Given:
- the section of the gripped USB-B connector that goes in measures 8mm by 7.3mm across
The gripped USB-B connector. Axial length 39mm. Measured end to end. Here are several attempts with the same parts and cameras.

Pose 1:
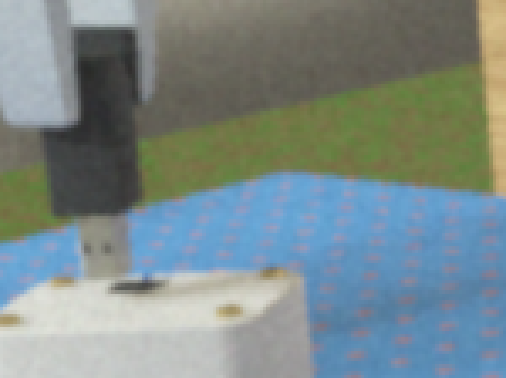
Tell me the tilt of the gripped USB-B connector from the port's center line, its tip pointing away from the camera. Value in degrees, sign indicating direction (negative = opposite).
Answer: 0.0

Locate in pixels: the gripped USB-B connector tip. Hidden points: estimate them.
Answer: (106, 276)

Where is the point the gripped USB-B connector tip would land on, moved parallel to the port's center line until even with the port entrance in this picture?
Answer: (109, 301)

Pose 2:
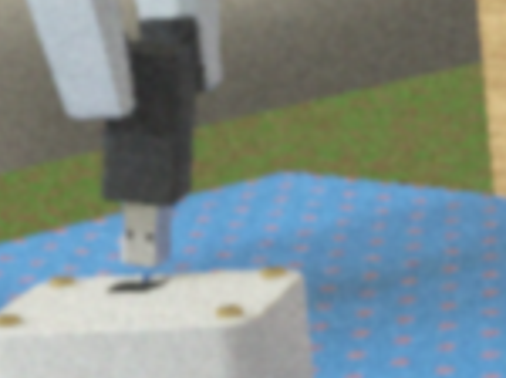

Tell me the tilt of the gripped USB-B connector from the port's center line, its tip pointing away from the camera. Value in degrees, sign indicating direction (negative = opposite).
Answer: 4.1

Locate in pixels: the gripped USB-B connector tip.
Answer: (144, 261)

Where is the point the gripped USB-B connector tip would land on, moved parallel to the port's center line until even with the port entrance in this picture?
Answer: (146, 279)

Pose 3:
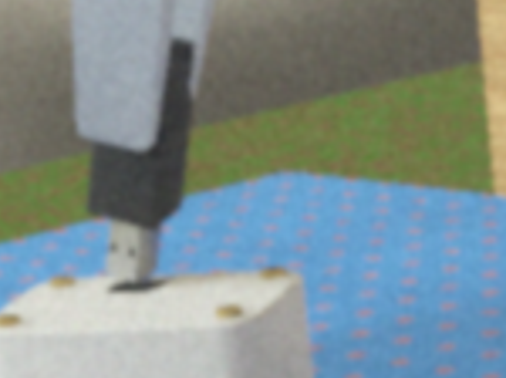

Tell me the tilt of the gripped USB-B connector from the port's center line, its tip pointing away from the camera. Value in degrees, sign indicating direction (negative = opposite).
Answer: 15.3

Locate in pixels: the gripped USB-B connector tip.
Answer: (128, 270)

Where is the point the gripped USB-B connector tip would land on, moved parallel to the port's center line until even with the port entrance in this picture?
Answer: (130, 286)

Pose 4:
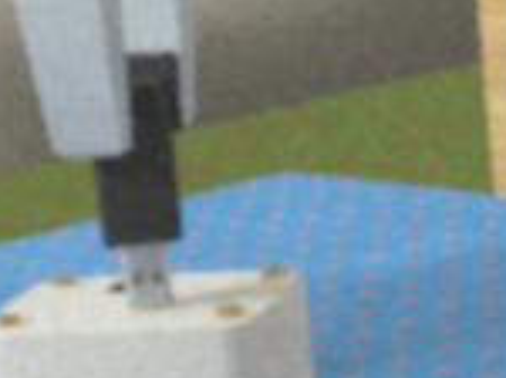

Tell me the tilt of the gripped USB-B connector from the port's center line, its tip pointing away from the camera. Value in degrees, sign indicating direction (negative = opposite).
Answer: -0.1

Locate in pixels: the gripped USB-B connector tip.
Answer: (150, 306)

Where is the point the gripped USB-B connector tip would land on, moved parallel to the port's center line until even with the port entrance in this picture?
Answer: (150, 307)

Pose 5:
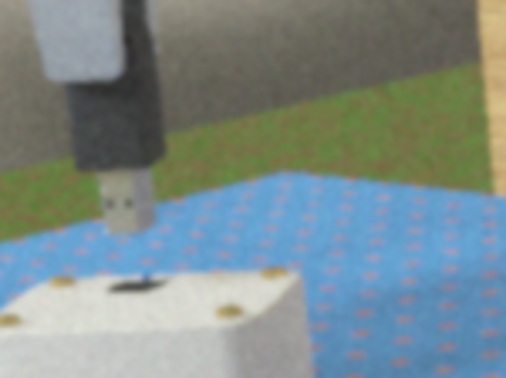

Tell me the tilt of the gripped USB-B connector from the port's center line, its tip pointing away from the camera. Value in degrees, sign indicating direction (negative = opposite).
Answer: 0.0

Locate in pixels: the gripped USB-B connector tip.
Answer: (129, 230)

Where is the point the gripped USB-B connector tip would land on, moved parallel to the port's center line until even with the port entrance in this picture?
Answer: (136, 286)
